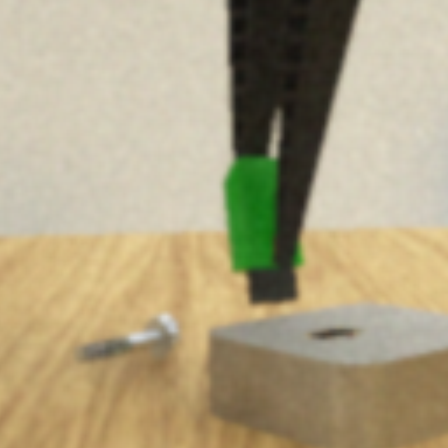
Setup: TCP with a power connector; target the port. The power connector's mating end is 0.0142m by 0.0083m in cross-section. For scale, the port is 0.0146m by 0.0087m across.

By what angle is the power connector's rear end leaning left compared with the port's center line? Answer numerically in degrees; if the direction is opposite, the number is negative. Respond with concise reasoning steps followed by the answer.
Tip at (271, 302)
30 mm back along its center line: (260, 202)
If it were straight, that would be at (270, 199)
The difference has a component of 10.4 px left
At about 3.41 px/mm, that's 10.4 / 3.41 = 3.0 mm
Its rear end leans asin(3.0 / 30) = 6° that way, so its tip points right
Answer: 6
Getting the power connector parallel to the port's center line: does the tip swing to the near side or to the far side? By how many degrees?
far side, 16 degrees
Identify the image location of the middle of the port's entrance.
(332, 333)
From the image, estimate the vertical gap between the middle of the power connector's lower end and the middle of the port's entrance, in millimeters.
4.3 mm
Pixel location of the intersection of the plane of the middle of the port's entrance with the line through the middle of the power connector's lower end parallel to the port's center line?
(272, 317)
